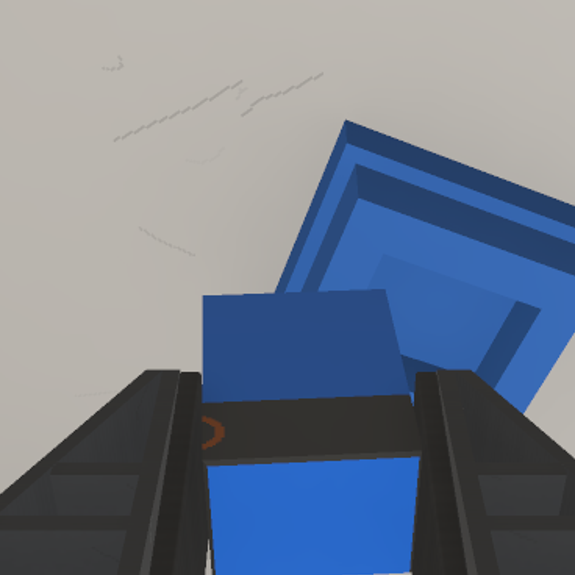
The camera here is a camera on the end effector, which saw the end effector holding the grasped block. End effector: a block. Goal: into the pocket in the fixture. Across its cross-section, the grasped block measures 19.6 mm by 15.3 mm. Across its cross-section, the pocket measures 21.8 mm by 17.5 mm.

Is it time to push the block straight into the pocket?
No. Tilt the block's tail end 4° left, pivoting on its leading end. Turn it 21° clockwise, as seen from its tail end. Shift the block 16.7 mm right and 10.9 mm farther from the camera. Then push it straight in.
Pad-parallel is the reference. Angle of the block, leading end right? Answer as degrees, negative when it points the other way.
-4
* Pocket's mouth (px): (434, 338)
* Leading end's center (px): (294, 350)
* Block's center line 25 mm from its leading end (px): (310, 497)
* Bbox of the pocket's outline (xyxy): [330, 253, 541, 413]
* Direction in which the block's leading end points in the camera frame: [-0.07, -0.66, 0.75]
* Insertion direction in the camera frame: [0.00, -0.65, 0.76]
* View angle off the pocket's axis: 33°
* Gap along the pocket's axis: 17.0 mm
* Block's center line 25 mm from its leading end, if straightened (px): (292, 494)
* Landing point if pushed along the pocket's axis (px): (295, 274)
